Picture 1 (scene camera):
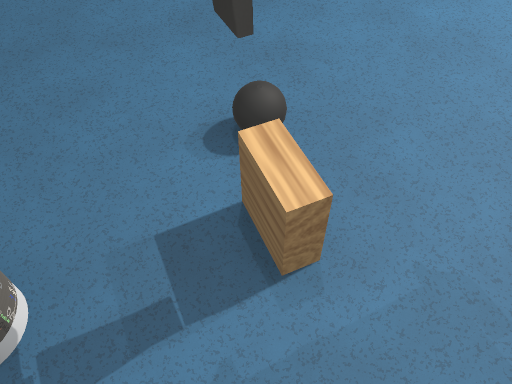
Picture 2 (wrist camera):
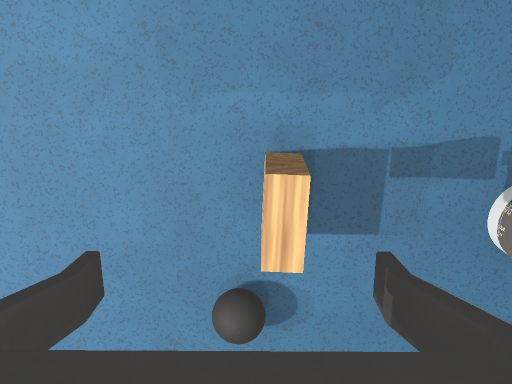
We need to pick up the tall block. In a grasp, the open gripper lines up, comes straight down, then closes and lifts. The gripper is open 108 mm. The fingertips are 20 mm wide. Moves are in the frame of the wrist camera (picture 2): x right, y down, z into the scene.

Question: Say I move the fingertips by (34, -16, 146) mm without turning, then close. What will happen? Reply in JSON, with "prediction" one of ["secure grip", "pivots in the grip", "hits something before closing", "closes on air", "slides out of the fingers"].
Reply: {"prediction": "secure grip"}
